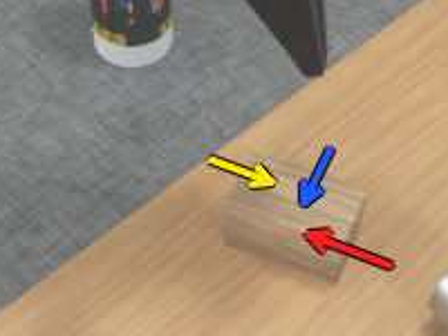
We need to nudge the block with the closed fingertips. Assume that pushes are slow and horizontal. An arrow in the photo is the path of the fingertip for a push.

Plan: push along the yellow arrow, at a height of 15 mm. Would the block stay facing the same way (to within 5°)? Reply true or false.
false
